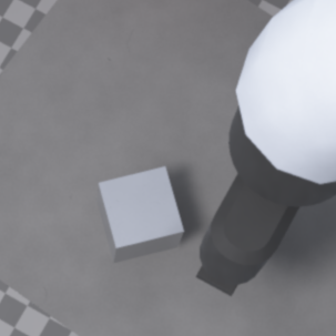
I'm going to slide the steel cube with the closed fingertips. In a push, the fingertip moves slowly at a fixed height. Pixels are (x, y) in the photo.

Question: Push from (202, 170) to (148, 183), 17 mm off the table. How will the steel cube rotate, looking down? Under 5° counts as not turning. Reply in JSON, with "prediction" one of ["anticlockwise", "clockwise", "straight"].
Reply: {"prediction": "anticlockwise"}

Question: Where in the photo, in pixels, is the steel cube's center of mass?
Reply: (138, 215)

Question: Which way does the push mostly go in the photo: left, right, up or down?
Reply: left
